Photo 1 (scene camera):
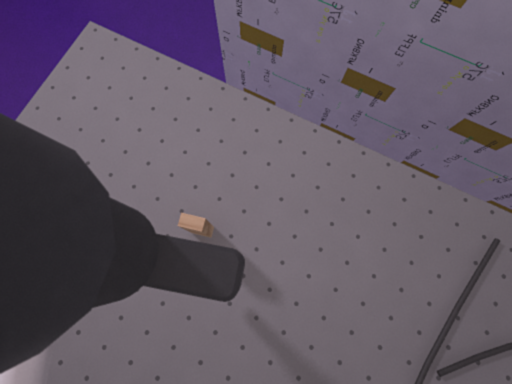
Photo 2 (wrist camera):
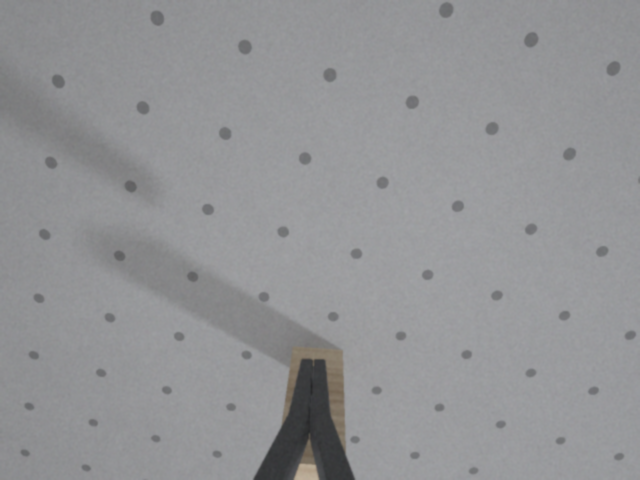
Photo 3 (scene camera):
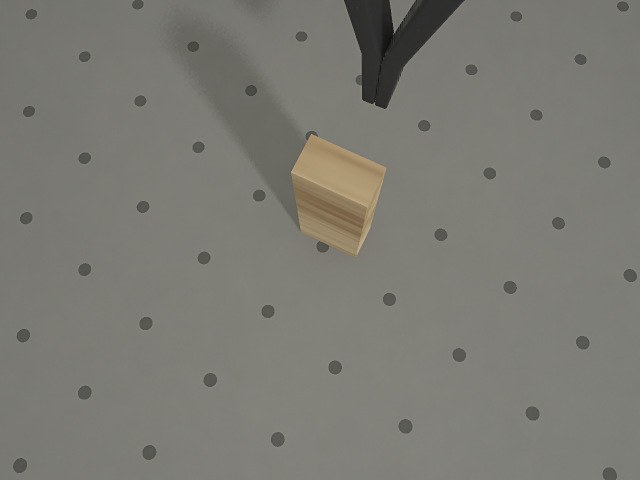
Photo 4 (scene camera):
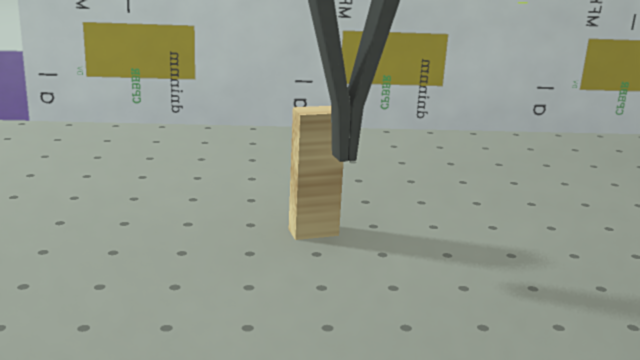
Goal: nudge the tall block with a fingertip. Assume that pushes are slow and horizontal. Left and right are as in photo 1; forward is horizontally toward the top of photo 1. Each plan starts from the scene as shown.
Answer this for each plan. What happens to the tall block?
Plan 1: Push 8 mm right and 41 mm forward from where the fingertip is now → It starts to tip over.
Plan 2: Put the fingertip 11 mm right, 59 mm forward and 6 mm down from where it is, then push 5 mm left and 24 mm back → It starts to tip over.
